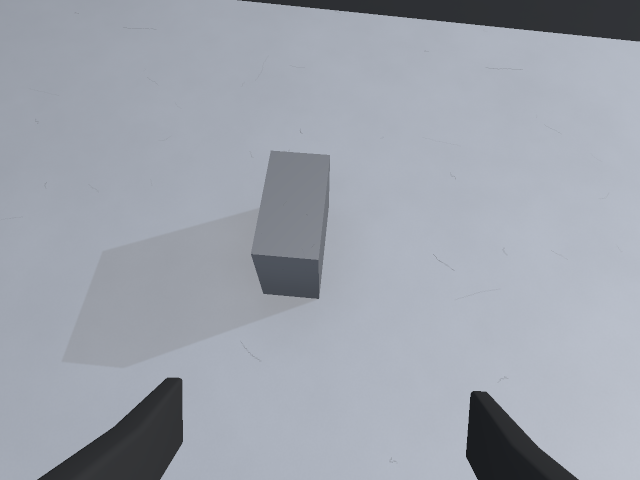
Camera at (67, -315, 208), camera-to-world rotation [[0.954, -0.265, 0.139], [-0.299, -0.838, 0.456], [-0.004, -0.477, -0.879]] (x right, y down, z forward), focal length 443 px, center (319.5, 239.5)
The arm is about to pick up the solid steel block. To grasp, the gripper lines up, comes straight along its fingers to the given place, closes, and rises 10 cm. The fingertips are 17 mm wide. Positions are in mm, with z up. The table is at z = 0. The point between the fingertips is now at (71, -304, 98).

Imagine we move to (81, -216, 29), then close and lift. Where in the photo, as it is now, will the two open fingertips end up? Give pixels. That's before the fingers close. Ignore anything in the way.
(214, 234) and (357, 239)

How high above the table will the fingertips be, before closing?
29 mm

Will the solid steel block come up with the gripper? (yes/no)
yes

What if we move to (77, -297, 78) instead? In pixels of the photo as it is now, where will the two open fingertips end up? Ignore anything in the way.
(221, 390) and (455, 400)

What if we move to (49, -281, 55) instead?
(141, 381) and (338, 390)

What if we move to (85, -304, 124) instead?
(220, 369) and (577, 385)

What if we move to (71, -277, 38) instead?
(215, 361) and (389, 368)

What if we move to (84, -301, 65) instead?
(253, 406) and (471, 416)

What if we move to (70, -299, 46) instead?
(219, 420) and (414, 430)
